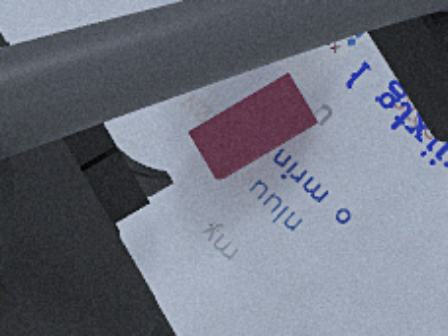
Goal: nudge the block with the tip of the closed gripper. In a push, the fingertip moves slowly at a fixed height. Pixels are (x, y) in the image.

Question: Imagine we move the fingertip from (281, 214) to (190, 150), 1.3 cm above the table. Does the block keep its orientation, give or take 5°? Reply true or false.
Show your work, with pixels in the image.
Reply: In the image, it goes mostly left.
The center of mass is at (255, 127).
The push's line passes below the center of mass.
Pushing left, below the center of mass, turns it clockwise.
Answer: false
